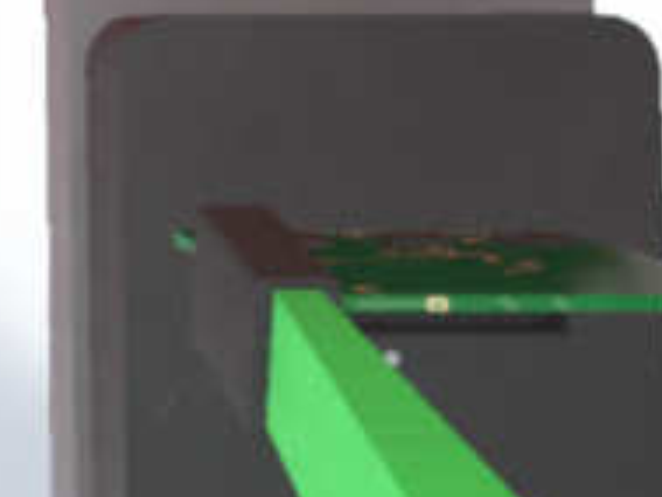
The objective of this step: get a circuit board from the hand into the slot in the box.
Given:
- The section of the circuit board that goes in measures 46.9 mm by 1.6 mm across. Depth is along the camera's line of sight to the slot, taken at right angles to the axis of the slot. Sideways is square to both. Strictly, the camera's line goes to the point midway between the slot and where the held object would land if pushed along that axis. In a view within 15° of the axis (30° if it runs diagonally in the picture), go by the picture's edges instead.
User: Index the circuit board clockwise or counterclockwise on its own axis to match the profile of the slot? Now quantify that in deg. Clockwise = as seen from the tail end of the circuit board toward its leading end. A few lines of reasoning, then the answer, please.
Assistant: Across its leading end, its midline runs from [357, 230] to [358, 243]
Matched to the slot, that would run from [357, 230] to [358, 243]
So it's rolled about 0°
=> 0°
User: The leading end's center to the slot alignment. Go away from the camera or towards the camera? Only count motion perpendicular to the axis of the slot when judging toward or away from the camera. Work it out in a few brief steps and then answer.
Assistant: Leading end at [357, 236], slot at [389, 320]
Gap along the axis ≈ 11.3 mm
Pushed straight in, it lands at [324, 225]
Its miss has a component of 93.2 px towards the camera
Scale that way ≈ 7.57 px/mm
Offset = 93.2 / 7.57 = 12.3 mm
=> away
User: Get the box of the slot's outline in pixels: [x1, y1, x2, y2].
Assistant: [207, 308, 571, 332]
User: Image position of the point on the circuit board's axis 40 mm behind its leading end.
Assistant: [512, 288]
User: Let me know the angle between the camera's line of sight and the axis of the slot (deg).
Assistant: 24°
